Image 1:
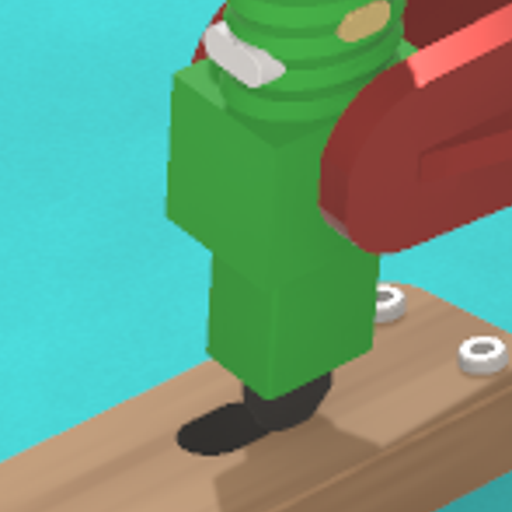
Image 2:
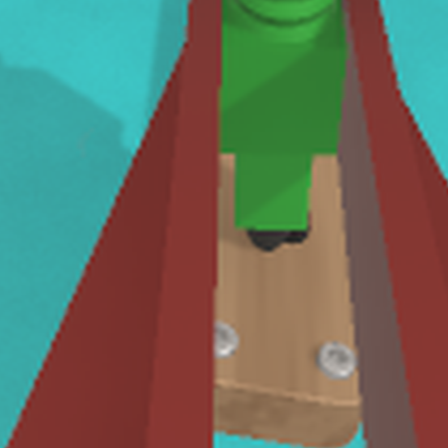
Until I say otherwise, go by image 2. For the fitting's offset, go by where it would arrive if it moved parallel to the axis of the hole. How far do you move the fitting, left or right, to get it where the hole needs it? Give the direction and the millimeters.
1 mm right
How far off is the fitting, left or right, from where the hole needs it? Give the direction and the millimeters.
1 mm left
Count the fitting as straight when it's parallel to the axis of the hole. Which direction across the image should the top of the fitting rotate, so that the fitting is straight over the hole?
Right
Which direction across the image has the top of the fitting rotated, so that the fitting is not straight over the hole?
Left
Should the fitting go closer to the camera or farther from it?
Farther
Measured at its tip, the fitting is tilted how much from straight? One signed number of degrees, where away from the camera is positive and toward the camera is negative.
+4°
